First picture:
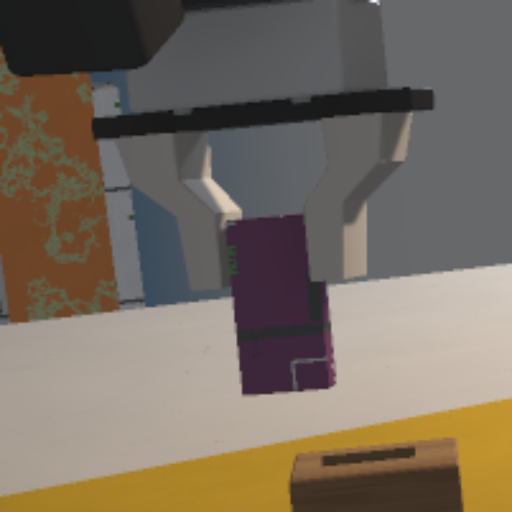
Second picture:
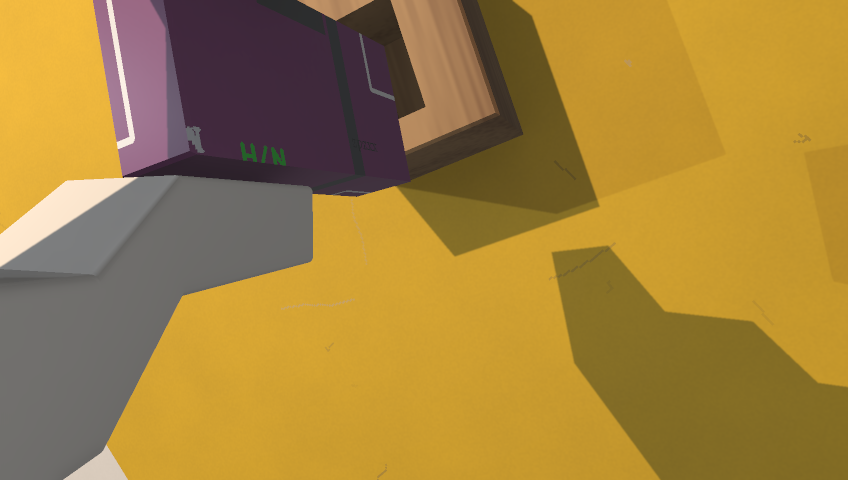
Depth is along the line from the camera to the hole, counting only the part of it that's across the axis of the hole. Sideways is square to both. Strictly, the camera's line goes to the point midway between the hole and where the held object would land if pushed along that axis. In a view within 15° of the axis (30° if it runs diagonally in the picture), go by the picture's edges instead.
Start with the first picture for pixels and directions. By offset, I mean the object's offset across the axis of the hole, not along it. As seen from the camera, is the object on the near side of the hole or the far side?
near
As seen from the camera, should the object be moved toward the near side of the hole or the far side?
far
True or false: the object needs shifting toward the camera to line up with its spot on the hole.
False
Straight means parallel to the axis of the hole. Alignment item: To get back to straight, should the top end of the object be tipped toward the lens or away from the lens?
The top end should be tipped 5° toward the lens.
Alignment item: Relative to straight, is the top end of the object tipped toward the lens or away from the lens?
The top end is tipped 5° away from the lens.
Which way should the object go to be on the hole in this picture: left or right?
right
